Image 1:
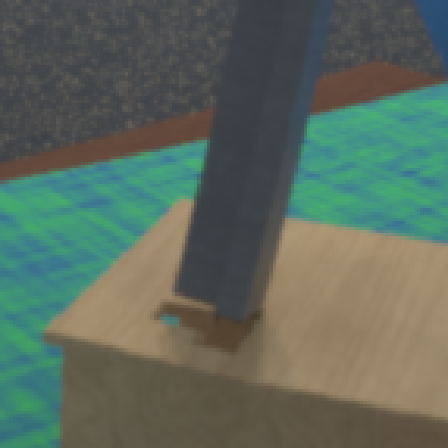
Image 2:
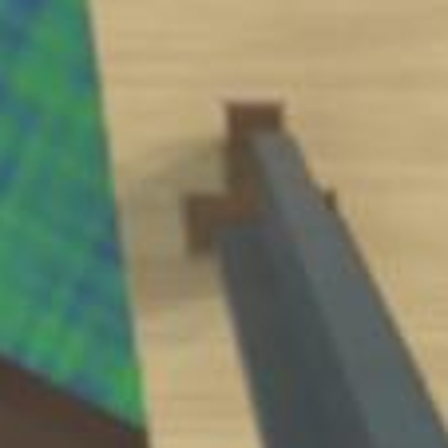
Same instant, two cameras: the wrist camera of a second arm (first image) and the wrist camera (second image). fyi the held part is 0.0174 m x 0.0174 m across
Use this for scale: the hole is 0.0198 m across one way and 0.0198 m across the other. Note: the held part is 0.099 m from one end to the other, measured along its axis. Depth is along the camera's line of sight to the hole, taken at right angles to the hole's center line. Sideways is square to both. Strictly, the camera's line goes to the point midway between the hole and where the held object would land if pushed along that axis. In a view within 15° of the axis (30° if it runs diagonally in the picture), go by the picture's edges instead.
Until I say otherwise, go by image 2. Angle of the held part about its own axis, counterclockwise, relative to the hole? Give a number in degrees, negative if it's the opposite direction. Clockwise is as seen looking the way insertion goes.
-0.1
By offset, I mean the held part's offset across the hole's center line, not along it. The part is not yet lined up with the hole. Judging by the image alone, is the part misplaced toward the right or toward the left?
Toward the right
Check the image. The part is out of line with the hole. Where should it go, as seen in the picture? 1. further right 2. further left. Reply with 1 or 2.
2
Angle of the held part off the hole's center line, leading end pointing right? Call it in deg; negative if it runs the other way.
-14.0
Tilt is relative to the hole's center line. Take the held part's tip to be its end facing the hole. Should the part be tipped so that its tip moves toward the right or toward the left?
Its tip should move toward the right.
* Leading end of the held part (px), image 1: (214,303)
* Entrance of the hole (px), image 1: (203,319)
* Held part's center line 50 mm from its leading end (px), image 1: (268,71)
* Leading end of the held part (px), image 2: (276,199)
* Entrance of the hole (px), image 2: (256,185)
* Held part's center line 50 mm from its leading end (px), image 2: (344,376)
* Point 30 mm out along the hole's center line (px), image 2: (225,256)
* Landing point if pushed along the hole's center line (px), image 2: (278,194)
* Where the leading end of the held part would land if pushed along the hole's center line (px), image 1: (213,314)
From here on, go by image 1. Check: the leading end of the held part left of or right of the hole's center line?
Right
